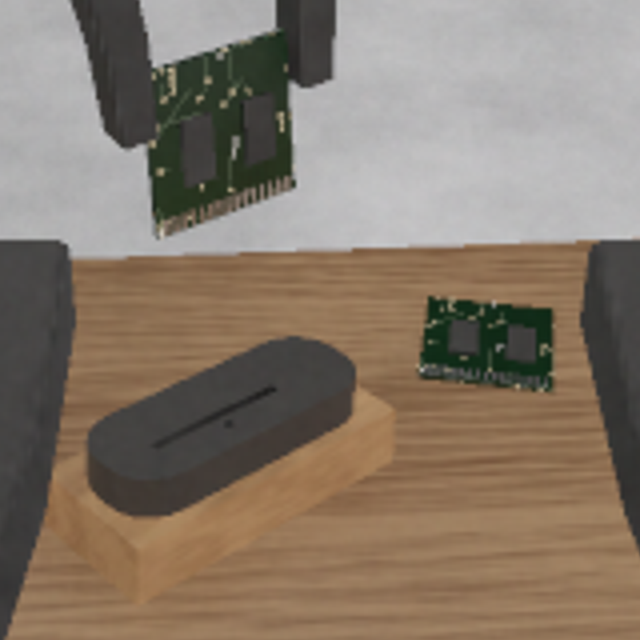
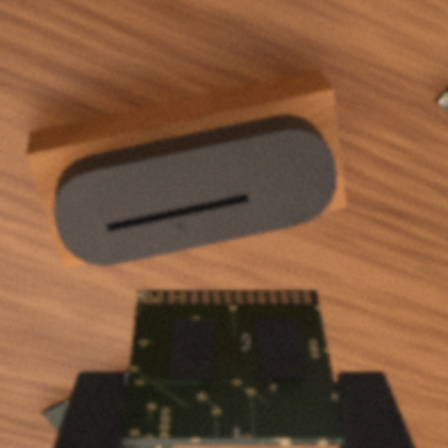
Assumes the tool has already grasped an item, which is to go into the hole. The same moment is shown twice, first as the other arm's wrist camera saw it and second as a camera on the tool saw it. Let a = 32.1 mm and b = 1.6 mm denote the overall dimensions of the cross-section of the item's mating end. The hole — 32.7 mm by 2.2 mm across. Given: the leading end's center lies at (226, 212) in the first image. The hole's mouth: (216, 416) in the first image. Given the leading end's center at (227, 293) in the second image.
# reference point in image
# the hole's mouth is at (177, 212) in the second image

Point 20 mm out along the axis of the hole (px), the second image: (185, 259)
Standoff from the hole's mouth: 42.2 mm
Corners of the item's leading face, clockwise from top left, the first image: (154, 237), (291, 186), (295, 189), (158, 240)
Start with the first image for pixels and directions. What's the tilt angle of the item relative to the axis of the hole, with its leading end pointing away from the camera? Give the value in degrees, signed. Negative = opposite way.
4
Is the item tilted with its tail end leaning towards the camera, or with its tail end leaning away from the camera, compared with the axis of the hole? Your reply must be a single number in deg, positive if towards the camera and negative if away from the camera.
4
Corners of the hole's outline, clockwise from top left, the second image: (106, 223), (247, 193), (249, 201), (108, 231)
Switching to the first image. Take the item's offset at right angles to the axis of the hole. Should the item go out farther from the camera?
No
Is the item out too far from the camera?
Yes
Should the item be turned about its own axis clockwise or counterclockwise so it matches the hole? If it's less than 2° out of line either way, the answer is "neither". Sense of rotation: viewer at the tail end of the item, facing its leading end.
Counterclockwise
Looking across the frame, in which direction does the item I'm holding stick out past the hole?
To the right.
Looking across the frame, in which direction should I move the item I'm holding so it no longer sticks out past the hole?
To the left.
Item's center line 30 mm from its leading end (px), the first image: (216, 80)
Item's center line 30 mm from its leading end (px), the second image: (231, 410)
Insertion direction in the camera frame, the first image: [-0.03, 0.95, 0.31]
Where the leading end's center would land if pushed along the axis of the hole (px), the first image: (223, 392)
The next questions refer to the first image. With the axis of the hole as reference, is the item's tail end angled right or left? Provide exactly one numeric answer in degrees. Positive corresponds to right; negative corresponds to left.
-5
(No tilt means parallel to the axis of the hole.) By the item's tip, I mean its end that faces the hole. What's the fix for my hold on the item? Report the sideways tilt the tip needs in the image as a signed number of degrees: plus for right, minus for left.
-5°
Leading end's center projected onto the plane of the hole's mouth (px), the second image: (202, 185)
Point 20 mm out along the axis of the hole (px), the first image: (217, 331)
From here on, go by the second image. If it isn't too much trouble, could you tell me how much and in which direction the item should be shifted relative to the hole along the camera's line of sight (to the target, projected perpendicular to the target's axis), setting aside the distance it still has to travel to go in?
5.6 mm away from the camera
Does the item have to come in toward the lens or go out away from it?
out
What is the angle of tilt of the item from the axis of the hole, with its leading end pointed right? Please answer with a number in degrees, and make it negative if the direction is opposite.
6
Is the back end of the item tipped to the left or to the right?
left
